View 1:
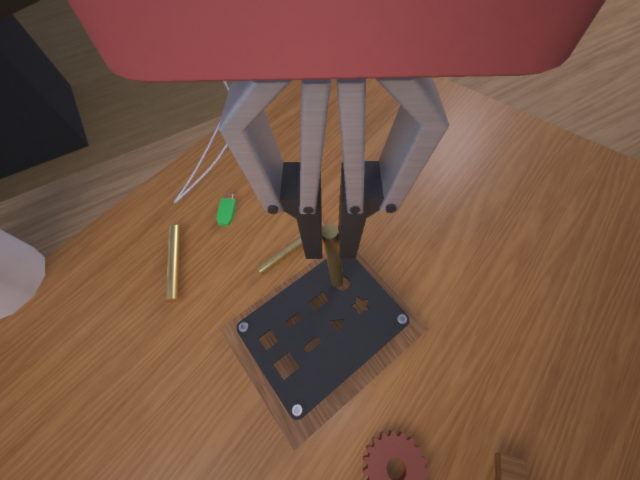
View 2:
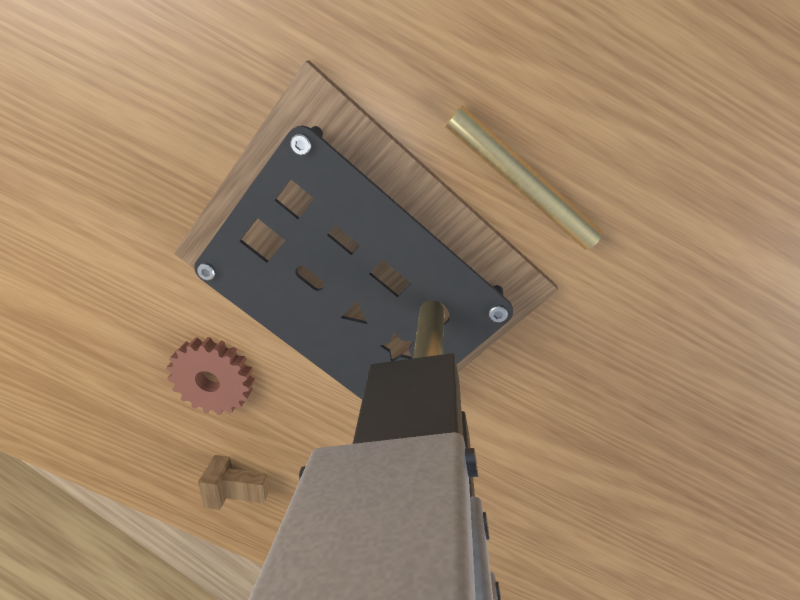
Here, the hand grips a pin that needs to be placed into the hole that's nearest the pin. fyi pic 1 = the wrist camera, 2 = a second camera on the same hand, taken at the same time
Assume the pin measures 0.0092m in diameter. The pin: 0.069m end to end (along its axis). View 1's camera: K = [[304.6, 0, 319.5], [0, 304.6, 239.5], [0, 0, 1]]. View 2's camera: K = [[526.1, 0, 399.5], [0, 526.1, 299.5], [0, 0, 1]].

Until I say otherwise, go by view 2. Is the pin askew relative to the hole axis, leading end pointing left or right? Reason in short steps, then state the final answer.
Leading end at (431, 311)
30 mm back along its center line: (428, 350)
If it were straight, that would be at (424, 358)
The difference has a component of 3.0 px right
At about 3.14 px/mm, that's 3.0 / 3.14 = 1.0 mm
Its tail end leans asin(1.0 / 30) = 2° that way, so its leading end points left
So: left
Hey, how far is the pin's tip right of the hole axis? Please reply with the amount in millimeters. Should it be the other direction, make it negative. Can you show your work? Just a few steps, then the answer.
Leading end at (431, 311), hole at (434, 315)
Gap along the axis ≈ 3.6 mm
Pushed straight in, it lands at (432, 307)
Its miss has a component of 3.0 px left
Scale that way ≈ 2.65 px/mm
Offset = 3.0 / 2.65 = 1.1 mm
So: -1.1
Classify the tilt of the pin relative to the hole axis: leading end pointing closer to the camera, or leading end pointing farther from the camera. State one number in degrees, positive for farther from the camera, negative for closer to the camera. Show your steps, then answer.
Leading end at (431, 311)
30 mm back along its center line: (428, 350)
If it were straight, that would be at (424, 358)
The difference has a component of 7.9 px closer to the camera
At about 2.58 px/mm, that's 7.9 / 2.58 = 3.1 mm
Its tail end leans asin(3.1 / 30) = 6° that way, so its leading end points farther from the camera
So: +6
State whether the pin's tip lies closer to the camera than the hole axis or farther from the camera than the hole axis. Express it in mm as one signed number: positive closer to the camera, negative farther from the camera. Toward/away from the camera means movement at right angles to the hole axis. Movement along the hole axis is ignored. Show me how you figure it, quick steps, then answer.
View 2: leading end at (431, 311), hole at (434, 315)
View 1: leading end at (337, 281), hole at (342, 283)
Let g be the gap along the axis, d the offset away from view 2's camera, and s the offset to the right in view 2
s ≈ -1.1 mm
In view 2 it looks -1.2 mm out along the axis: 0.51 g + 0.86 d = -1.2
In view 1 it looks -3.7 mm across the axis (right is positive): 0.99 d + 0.15 s = -3.7
Solving: g = 3.7 mm, d = -3.6 mm
So: +3.6
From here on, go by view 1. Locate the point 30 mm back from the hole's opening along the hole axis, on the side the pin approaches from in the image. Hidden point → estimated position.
(344, 267)
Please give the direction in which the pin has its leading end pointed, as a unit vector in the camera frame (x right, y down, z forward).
[0.11, 0.52, 0.85]
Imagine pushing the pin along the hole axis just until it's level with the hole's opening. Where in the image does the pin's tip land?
(337, 283)
